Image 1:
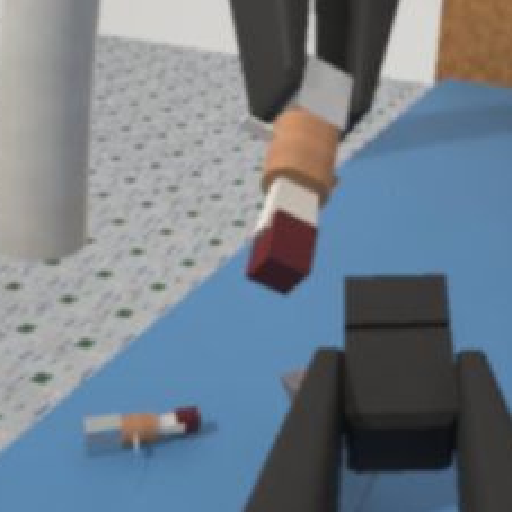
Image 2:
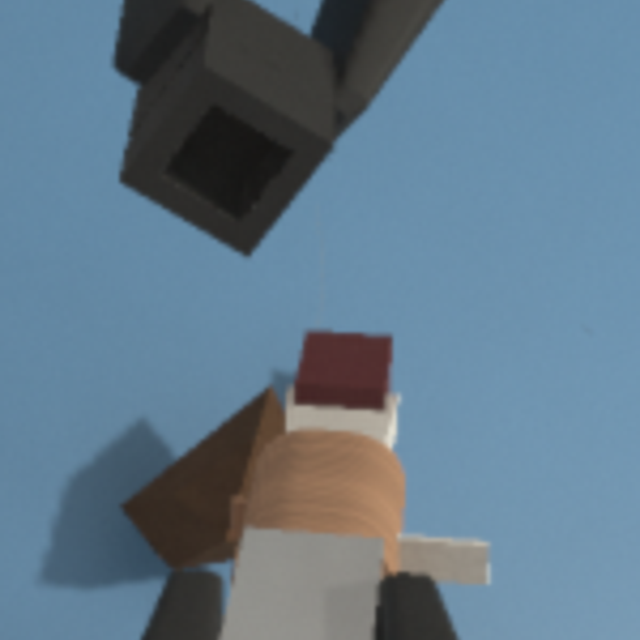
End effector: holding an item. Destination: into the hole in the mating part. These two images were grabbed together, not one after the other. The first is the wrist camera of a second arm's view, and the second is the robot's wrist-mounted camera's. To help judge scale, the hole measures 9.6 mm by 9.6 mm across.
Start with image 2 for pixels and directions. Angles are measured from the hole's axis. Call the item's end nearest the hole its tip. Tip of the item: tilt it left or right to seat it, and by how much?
Left by 6°
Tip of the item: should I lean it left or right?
Left.
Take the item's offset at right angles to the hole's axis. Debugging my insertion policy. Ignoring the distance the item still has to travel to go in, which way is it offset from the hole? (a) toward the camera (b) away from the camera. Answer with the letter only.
b
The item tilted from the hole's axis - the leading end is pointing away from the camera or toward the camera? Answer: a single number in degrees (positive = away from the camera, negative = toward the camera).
+4
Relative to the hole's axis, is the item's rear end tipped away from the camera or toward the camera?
toward
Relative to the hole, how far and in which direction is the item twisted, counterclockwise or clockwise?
It's twisted 34° counterclockwise.
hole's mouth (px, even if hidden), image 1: (393, 305)
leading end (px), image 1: (277, 276)
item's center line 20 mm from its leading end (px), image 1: (295, 188)
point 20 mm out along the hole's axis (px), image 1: (388, 208)
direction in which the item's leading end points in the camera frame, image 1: [-0.09, 0.65, -0.75]
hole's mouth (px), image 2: (226, 163)
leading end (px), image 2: (348, 369)
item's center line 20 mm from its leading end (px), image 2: (329, 485)
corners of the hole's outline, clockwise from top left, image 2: (212, 104), (292, 152), (239, 222), (160, 174)
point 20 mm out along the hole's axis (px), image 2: (216, 269)
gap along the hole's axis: 1.11 cm
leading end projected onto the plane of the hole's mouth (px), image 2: (346, 307)
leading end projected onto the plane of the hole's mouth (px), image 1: (273, 332)
